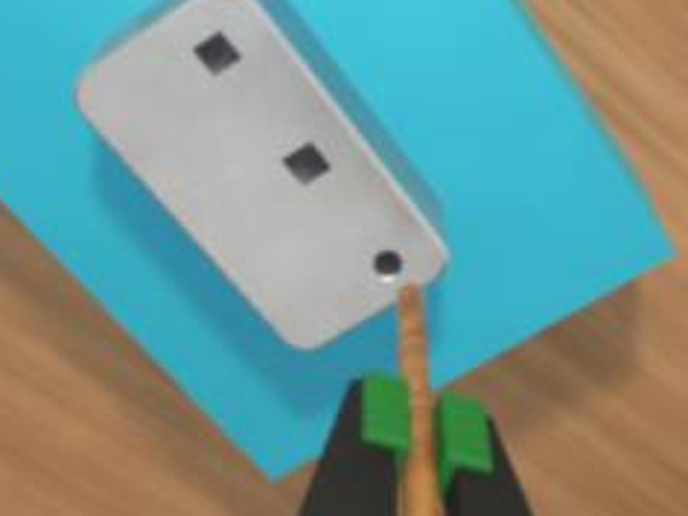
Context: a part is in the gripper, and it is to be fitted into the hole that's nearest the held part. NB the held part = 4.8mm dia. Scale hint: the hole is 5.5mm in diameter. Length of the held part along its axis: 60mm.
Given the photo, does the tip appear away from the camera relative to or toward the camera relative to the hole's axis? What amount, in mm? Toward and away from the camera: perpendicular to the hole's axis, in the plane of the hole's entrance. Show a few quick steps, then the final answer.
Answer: Tip at [410, 286], hole at [387, 264]
Gap along the axis ≈ 11.5 mm
Pushed straight in, it lands at [408, 251]
Its miss has a component of 12.2 px toward the camera
Scale that way ≈ 4.71 px/mm
Offset = 12.2 / 4.71 = 2.6 mm
=> toward, 2.6 mm
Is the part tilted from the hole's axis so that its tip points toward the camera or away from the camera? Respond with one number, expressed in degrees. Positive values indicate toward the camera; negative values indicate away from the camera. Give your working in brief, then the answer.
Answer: If it were straight, the part would be seen about 34° from end-on
It's seen about 33° from end-on
Its back end leans 34 - 33 = 1° toward the camera, so its tip points away from the camera
=> -1
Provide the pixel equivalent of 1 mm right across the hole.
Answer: 5.5
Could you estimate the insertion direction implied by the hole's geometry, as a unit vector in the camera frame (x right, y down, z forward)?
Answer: [-0.05, -0.41, 0.91]
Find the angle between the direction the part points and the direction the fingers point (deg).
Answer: 0°
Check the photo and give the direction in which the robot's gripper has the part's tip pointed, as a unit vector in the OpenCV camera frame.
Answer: [-0.04, -0.41, 0.91]
